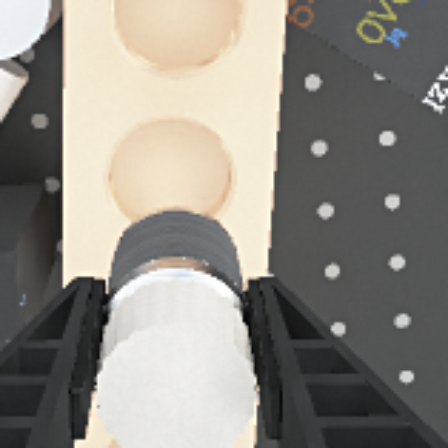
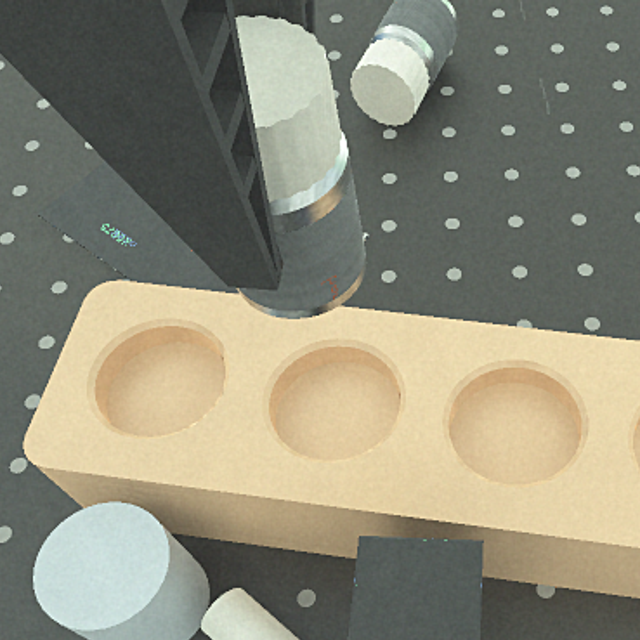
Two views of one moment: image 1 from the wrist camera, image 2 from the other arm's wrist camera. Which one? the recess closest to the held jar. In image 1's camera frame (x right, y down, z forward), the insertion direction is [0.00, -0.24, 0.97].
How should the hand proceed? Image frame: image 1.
It's lined up and straight, so push it straight in.
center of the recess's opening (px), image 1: [169, 179]
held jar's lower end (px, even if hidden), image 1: [175, 259]
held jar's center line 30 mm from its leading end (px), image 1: [175, 353]
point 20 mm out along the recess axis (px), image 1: [169, 212]
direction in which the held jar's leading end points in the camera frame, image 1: [0.00, -0.24, 0.97]
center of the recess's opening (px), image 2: [334, 398]
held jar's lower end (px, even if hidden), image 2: [302, 271]
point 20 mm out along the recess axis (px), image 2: [318, 346]
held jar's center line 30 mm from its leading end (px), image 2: [261, 132]
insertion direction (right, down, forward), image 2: [0.01, 0.43, 0.90]
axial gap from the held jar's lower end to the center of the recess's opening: 41.1 mm
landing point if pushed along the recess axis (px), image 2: [337, 393]
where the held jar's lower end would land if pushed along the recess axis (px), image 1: [175, 182]
